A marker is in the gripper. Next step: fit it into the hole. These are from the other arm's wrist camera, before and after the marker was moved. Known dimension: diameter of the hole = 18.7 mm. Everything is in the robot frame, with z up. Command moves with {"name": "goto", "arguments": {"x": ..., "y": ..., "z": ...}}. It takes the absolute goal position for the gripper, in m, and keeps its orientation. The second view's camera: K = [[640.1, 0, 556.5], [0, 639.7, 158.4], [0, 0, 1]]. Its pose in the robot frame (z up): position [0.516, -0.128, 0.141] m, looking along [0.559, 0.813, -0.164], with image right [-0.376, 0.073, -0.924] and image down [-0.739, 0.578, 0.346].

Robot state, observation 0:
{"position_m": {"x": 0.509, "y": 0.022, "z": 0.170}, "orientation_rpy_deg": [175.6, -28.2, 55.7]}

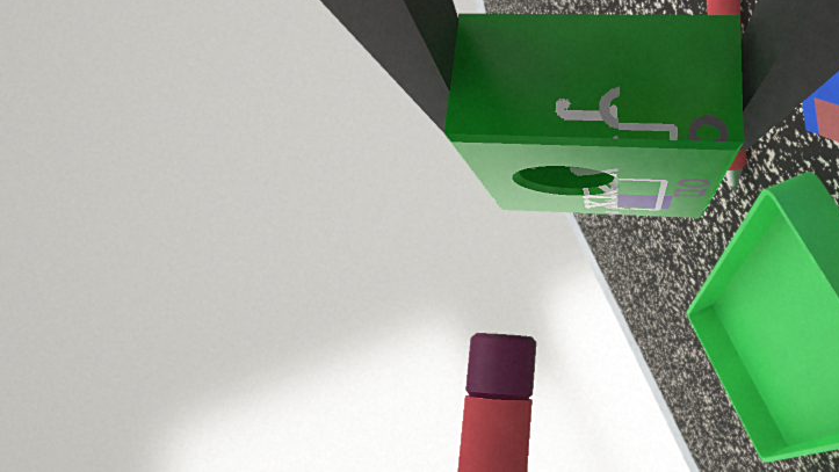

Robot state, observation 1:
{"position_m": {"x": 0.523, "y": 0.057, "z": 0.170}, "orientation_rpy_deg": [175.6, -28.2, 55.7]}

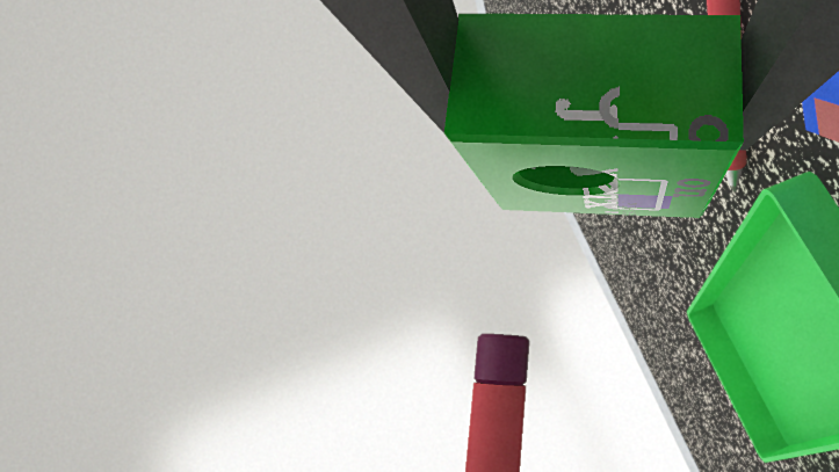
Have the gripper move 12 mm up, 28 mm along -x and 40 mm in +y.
{"name": "goto", "arguments": {"x": 0.495, "y": 0.097, "z": 0.182}}
